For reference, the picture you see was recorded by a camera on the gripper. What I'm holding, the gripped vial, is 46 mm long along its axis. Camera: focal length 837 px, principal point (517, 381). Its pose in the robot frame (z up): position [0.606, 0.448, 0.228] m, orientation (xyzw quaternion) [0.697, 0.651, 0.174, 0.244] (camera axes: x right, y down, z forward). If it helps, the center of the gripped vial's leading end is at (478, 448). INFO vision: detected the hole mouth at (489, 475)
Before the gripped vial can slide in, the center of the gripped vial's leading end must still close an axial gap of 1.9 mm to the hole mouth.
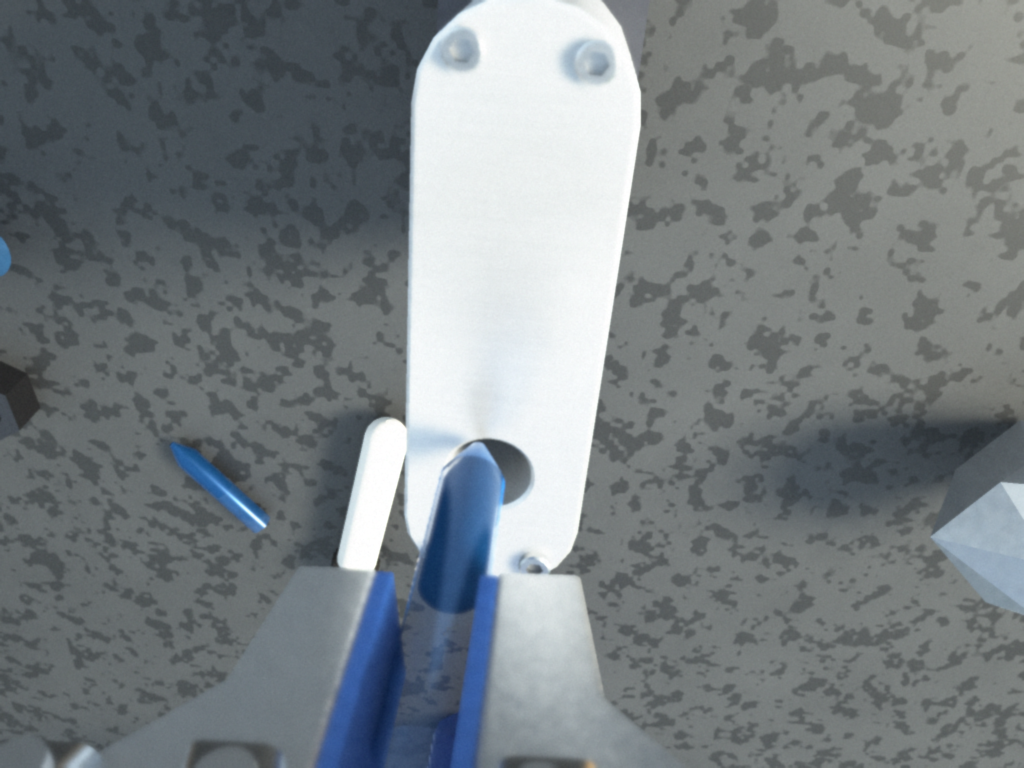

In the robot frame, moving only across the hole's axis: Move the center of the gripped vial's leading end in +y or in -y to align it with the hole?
+y

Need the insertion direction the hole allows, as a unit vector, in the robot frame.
[0.08, -0.01, -1.00]

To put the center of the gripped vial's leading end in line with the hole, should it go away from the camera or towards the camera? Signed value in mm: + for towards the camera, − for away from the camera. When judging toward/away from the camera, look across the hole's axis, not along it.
-6

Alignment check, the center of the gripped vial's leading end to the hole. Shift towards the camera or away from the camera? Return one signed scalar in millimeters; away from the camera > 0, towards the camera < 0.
+6

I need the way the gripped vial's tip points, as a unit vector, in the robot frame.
[0.08, -0.01, -1.00]

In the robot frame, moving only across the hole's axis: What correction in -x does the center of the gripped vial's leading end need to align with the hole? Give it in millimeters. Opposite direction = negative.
-6

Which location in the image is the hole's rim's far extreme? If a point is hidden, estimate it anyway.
(483, 508)

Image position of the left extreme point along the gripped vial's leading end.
(470, 447)

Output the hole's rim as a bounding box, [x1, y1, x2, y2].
[447, 440, 531, 509]

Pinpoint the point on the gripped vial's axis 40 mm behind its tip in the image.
(429, 699)

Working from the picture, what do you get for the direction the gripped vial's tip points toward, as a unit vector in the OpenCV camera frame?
[0.07, -0.50, 0.86]

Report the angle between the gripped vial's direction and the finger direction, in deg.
0°

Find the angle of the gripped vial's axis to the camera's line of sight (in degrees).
35°

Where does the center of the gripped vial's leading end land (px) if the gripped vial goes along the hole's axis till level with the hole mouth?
(479, 440)
